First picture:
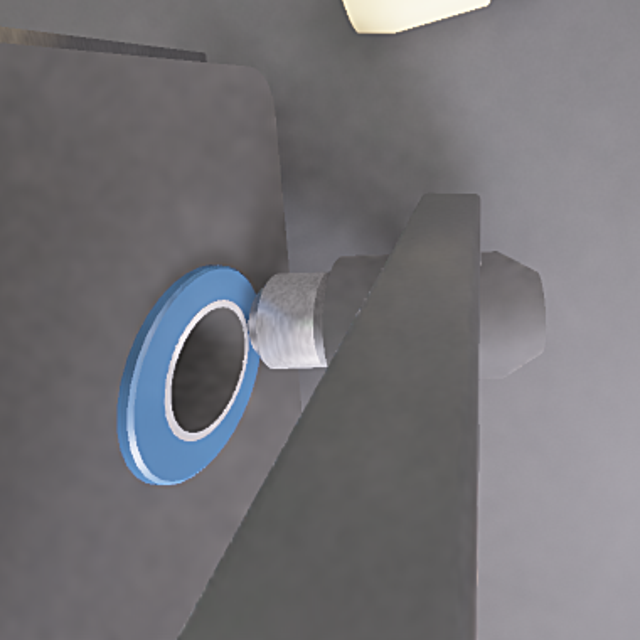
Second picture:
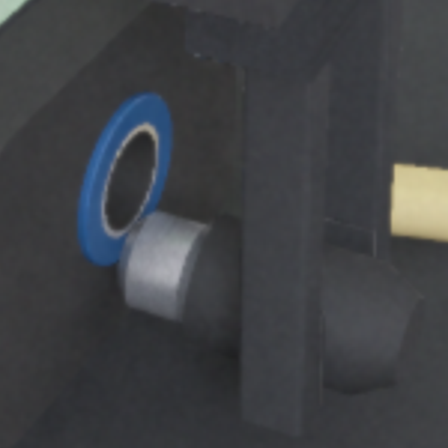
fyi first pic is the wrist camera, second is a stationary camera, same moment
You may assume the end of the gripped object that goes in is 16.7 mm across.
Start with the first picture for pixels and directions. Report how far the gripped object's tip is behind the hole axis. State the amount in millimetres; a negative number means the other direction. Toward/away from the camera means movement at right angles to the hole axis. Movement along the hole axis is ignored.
12
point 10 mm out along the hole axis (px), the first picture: (281, 371)
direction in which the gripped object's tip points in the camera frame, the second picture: [-0.91, -0.24, 0.35]
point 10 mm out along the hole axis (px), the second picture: (184, 198)
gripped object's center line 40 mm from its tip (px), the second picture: (357, 324)

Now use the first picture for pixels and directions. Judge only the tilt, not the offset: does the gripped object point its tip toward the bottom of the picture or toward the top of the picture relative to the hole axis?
down

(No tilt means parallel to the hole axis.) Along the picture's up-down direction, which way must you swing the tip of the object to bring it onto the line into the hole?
Upward
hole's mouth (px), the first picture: (212, 367)
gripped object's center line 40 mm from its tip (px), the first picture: (488, 313)

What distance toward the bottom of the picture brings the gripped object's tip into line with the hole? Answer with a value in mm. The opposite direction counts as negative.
8
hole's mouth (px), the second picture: (130, 180)
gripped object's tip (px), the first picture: (265, 320)
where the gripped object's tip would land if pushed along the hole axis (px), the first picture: (261, 320)
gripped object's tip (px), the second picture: (131, 254)
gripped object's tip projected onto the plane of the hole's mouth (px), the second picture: (127, 253)
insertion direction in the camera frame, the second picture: [-0.87, -0.24, 0.43]

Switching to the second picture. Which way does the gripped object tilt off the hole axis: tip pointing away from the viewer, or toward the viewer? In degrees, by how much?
toward, 5.1°

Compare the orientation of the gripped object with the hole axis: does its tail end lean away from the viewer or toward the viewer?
away

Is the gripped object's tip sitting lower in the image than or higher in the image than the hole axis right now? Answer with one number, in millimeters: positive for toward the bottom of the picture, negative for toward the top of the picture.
11
